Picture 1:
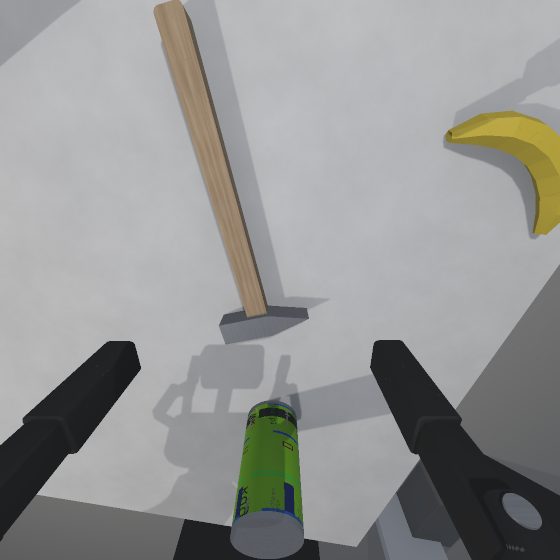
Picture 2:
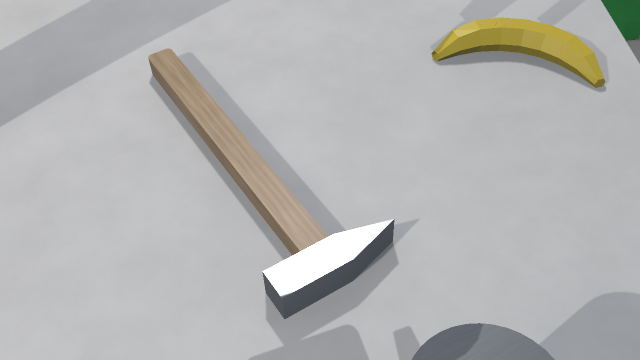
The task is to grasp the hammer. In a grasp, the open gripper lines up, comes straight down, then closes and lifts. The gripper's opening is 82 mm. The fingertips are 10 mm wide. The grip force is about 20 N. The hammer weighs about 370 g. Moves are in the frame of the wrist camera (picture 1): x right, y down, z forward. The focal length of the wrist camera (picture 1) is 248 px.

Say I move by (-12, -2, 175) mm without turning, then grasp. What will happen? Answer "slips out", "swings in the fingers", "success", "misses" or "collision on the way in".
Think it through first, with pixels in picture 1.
Open fingertips: (221, 303) and (298, 302)
Their height above the table: 8 mm
Way in: clear.
The fingers overlap it by 10 mm from their tips.
Width at the pads: 23 mm
Once gripped, the pads press on it about 10° from head-on.
Weight: about 370 g
Center of mass: (253, 305), 3 mm horizontally from the middle of where it's gripped
The pads can hold that.
Answer: success
